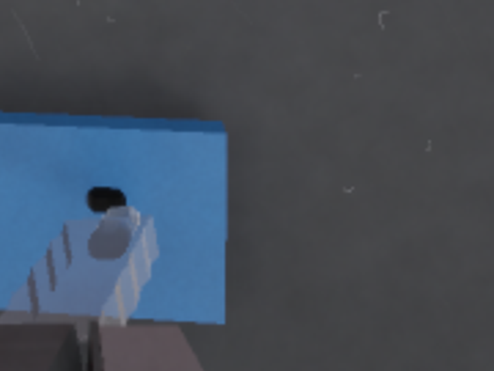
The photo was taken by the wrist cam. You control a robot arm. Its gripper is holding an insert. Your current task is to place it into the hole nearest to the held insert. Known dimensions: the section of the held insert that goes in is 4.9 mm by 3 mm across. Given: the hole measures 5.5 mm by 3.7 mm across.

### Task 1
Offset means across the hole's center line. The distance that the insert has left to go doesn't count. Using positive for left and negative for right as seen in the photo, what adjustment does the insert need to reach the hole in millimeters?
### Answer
+2.4 mm

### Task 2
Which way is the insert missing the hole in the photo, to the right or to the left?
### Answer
It's missing it to the right.

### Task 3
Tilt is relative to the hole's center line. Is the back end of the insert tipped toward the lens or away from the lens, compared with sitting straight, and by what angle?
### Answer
Toward the lens, 3°

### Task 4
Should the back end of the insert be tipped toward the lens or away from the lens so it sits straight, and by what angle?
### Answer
Away from the lens, 3°

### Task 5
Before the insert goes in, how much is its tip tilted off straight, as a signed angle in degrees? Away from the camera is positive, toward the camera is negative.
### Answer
+3°

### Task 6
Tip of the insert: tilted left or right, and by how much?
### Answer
Right by 13°

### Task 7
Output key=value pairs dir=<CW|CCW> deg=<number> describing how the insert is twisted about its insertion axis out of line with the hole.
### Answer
dir=CCW deg=12

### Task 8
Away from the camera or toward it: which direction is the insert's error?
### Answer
Away from the camera.

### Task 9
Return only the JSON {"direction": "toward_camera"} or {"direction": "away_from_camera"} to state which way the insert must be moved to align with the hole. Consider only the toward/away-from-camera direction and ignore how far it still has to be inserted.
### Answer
{"direction": "toward_camera"}
